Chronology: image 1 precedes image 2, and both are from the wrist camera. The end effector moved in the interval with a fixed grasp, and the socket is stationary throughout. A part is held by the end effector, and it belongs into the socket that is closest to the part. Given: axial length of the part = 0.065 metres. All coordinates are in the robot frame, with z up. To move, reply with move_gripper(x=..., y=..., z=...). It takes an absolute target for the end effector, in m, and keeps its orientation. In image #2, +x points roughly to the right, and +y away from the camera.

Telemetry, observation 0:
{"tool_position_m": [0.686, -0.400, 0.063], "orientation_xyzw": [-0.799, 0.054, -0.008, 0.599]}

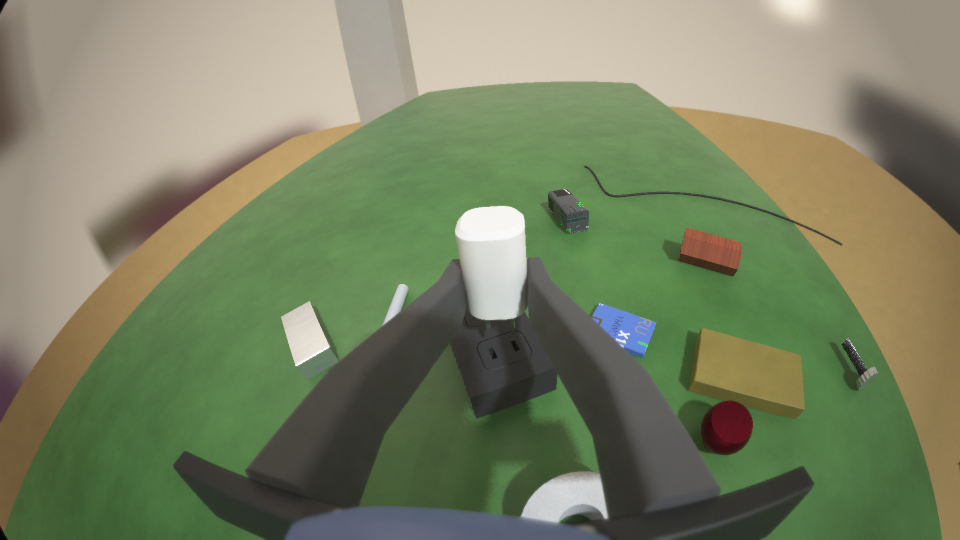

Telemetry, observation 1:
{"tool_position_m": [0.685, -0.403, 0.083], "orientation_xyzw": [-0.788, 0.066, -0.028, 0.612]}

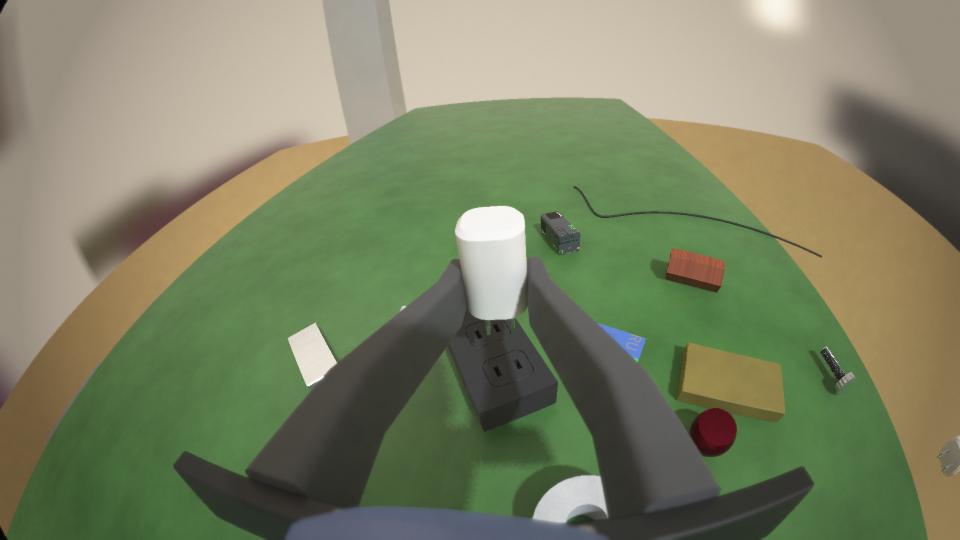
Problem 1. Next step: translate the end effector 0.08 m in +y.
move_gripper(x=0.685, y=-0.323, z=0.083)
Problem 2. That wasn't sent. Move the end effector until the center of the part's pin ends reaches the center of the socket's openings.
move_gripper(x=0.687, y=-0.404, z=0.052)
